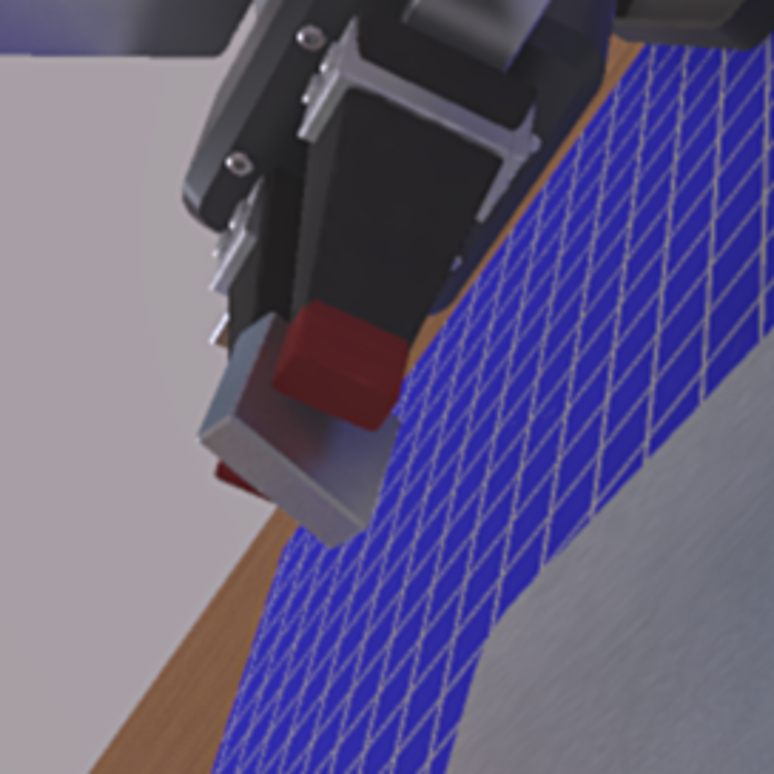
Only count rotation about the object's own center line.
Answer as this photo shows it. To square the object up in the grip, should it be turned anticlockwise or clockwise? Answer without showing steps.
Anticlockwise
